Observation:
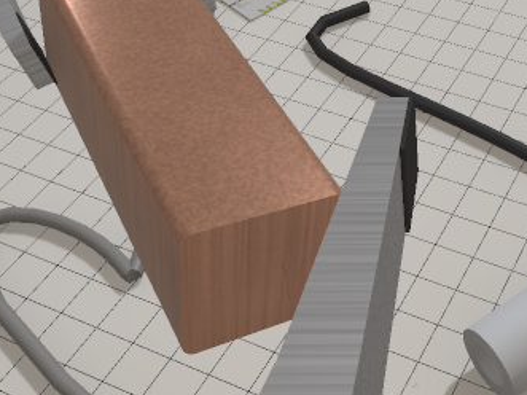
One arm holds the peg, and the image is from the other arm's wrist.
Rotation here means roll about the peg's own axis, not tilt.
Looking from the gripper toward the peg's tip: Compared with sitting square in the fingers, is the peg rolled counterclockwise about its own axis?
Yes
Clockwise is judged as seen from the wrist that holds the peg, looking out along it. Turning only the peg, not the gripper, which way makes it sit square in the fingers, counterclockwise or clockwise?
Clockwise
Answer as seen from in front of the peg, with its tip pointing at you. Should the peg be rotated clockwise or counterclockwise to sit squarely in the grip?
Counterclockwise
